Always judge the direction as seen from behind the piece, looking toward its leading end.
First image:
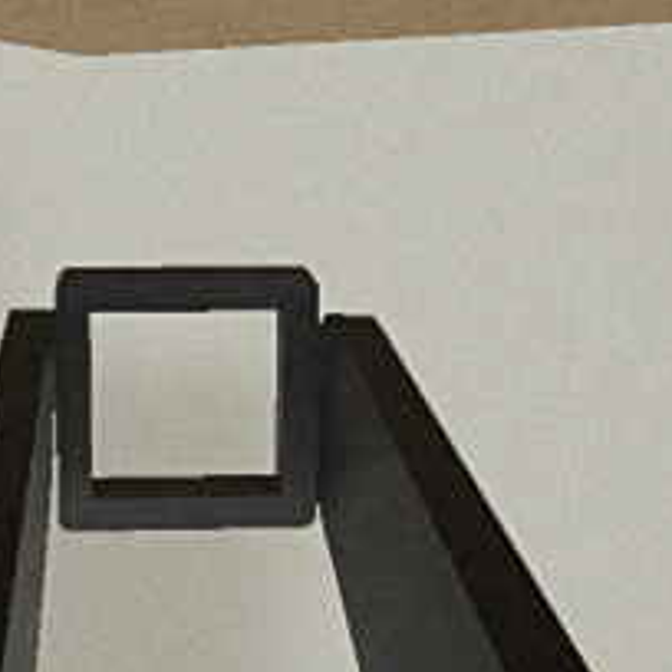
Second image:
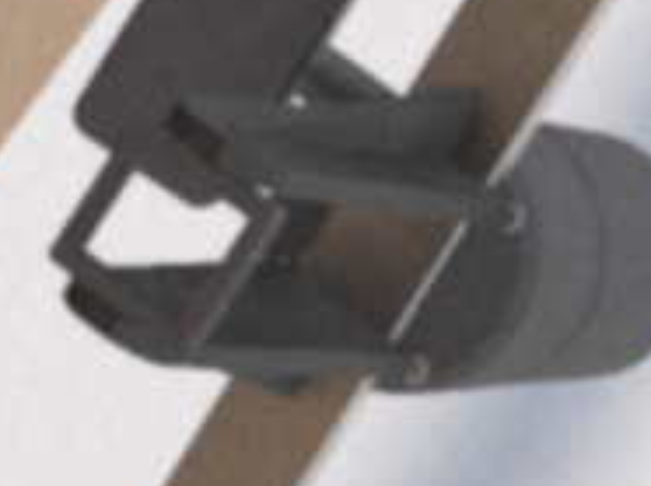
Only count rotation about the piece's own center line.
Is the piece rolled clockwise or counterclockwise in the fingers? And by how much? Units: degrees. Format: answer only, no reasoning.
Counterclockwise, 1.7°
